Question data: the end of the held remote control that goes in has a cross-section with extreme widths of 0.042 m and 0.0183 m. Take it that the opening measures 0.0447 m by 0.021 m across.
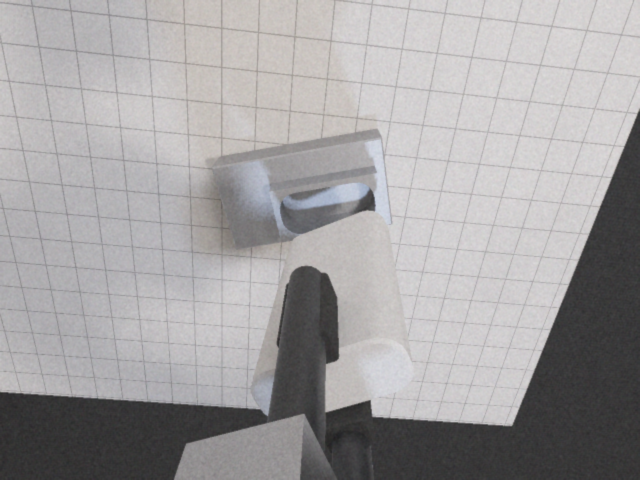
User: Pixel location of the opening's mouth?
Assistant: [327, 208]

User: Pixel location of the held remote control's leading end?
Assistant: [338, 241]

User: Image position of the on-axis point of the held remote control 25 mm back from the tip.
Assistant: [336, 271]

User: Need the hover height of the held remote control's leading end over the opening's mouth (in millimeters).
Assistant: 28.6 mm

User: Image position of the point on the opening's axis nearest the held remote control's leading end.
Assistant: [328, 234]

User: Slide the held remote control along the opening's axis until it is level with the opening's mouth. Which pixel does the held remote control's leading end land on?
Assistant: [336, 215]

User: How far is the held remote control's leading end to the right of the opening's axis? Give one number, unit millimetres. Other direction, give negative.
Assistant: +4.0

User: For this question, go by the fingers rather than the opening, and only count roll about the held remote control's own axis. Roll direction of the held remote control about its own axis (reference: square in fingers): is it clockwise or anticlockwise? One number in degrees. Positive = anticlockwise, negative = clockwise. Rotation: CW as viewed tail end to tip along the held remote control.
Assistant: +4

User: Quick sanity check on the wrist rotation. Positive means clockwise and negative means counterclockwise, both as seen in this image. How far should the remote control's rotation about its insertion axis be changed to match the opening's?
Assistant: 14°

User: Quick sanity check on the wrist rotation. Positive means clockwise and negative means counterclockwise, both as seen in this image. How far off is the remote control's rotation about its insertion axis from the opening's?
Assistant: -14°

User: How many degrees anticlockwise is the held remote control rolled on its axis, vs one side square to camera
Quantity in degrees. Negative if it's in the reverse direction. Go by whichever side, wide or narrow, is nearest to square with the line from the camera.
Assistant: +26

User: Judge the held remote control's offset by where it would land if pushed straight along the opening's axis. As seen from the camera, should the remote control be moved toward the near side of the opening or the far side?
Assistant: near

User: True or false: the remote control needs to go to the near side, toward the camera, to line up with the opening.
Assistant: True

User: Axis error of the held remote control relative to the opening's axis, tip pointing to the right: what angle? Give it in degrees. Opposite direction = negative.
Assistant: +3
